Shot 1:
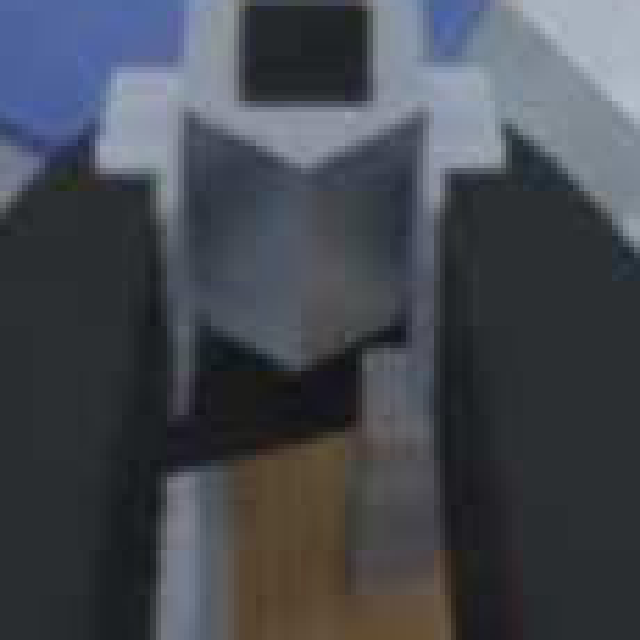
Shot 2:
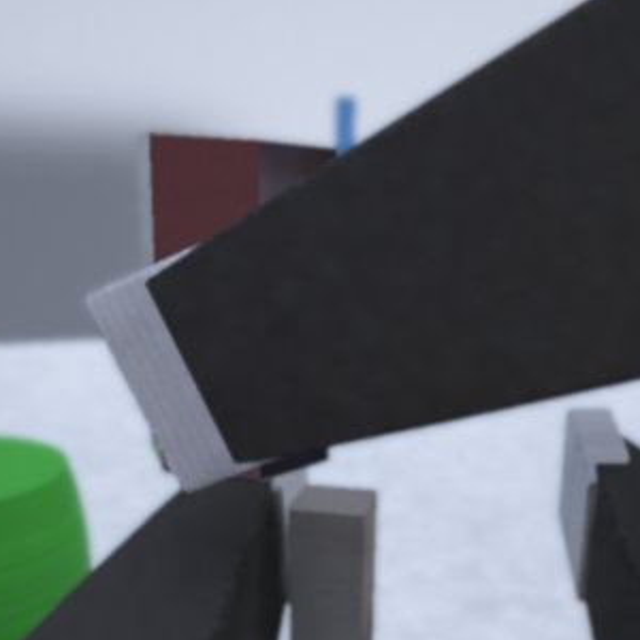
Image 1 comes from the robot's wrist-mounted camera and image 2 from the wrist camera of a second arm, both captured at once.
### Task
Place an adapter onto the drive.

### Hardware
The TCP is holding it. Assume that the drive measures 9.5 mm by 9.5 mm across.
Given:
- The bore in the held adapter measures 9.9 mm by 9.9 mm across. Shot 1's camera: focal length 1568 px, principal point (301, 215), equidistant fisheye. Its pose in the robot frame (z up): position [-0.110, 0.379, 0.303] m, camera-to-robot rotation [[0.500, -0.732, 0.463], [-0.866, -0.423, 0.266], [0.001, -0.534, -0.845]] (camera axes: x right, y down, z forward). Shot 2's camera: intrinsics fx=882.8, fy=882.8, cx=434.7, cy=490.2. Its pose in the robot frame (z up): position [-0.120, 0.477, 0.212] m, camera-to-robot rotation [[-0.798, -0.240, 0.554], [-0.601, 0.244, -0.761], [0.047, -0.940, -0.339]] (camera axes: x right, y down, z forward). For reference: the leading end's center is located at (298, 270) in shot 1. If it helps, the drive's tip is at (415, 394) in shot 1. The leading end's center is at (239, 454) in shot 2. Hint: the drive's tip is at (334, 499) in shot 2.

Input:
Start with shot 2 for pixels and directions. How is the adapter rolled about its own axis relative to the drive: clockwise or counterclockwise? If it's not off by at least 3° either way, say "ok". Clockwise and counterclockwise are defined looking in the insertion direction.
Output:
ok

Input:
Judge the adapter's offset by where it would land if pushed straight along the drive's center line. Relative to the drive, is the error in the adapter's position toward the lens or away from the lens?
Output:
Toward the lens
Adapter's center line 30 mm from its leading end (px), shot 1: (304, 67)
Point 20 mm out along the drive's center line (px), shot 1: (431, 285)
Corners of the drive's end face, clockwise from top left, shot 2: (306, 483), (378, 489), (364, 516), (286, 509)
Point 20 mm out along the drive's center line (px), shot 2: (335, 338)
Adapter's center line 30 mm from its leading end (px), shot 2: (236, 164)
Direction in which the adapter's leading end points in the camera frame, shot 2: [-0.06, 0.94, 0.32]
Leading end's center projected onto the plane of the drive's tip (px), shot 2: (241, 525)
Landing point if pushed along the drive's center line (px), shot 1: (298, 315)
